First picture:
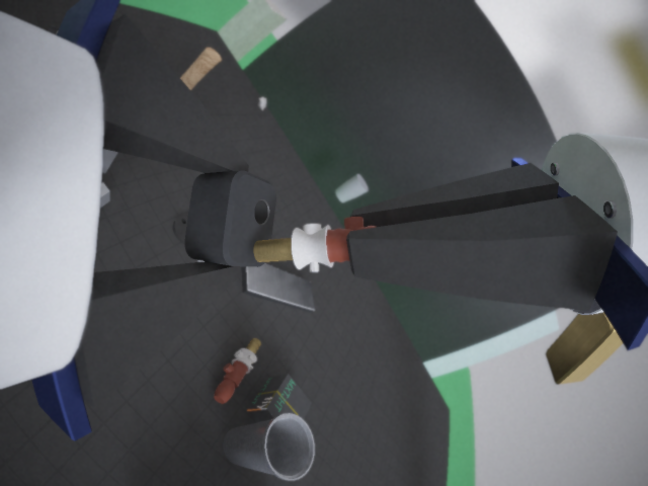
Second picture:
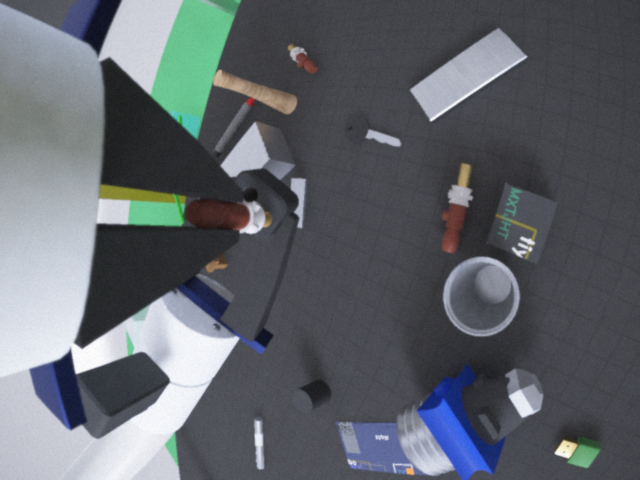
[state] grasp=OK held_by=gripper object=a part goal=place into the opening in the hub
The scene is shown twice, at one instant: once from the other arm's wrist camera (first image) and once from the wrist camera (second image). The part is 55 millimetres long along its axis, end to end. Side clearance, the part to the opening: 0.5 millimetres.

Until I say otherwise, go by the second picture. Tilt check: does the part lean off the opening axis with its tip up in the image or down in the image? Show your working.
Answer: Tip at (265, 219)
50 mm back along its center line: (202, 213)
If it were straight, that would be at (205, 250)
The difference has a component of 36.0 px up in the image
At about 2.96 px/mm, that's 36.0 / 2.96 = 12.2 mm
Its back end leans asin(12.2 / 50) = 14° that way, so its tip points down in the image
Final answer: Down
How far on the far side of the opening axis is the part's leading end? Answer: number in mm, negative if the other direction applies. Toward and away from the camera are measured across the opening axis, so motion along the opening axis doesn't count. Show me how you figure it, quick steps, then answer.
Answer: The second picture: tip at (265, 219), opening at (250, 195)
The first picture: tip at (258, 251), opening at (262, 212)
Let g be the gap along the axis, d the offset away from the second picture's camera, and s the offset downward in the second picture
s ≈ 13.7 mm
In the second picture it looks -3.8 mm out along the axis: 0.48 g + 0.87 d - 0.08 s = -3.8
In the first picture it looks -1.0 mm out along the axis: 0.81 g - 0.46 d - 0.37 s = -1.0
Solving: g = 2.5 mm, d = -4.5 mm
Final answer: -4.5
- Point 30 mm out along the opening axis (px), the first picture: (340, 215)
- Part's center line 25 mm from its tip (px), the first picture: (329, 246)
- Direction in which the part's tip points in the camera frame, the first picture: [-0.97, 0.08, 0.22]
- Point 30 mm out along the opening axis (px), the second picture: (216, 206)
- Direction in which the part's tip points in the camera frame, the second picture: [0.26, -0.02, 0.97]
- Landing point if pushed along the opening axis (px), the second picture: (267, 218)
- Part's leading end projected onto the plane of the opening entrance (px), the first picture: (252, 250)
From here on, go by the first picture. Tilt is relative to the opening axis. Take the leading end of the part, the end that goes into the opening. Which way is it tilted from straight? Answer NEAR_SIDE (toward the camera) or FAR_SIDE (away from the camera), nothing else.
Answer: NEAR_SIDE
